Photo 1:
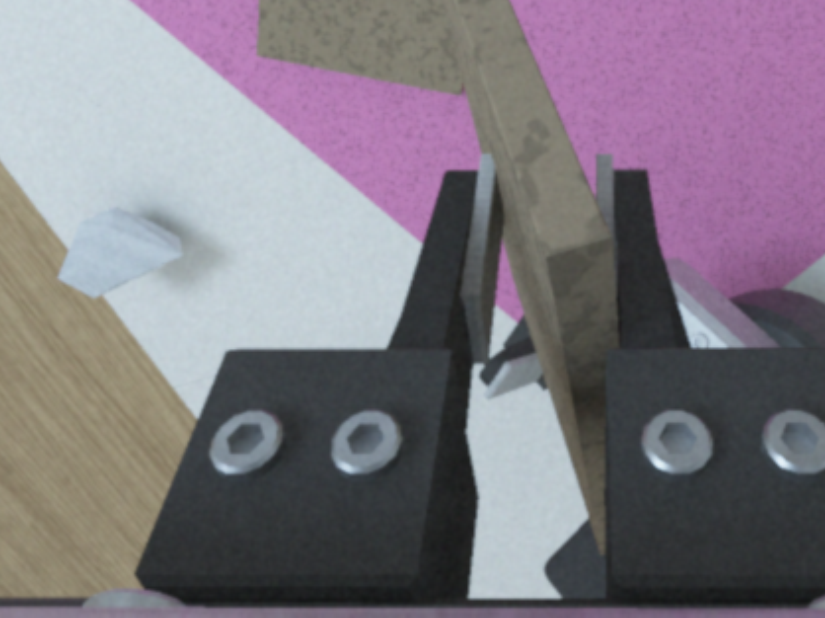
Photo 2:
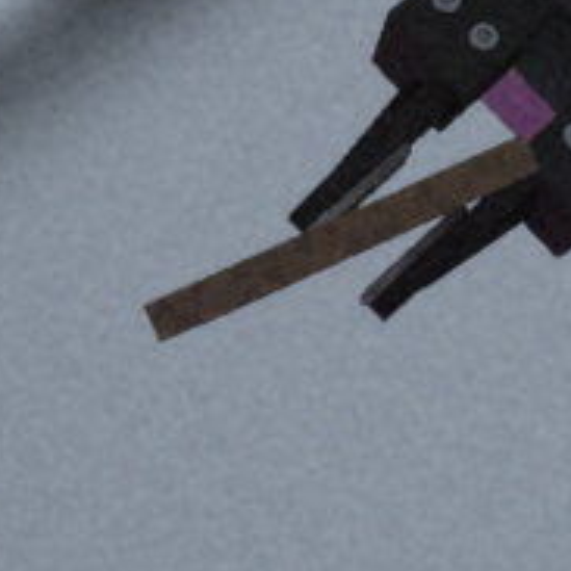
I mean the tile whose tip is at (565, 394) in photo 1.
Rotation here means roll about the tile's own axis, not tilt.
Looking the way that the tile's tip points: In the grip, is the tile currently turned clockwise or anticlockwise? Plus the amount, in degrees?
anticlockwise, 18.4°

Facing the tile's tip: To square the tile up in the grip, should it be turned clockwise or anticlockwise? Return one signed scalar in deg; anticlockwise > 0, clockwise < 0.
18.4

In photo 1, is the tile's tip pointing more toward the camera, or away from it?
away
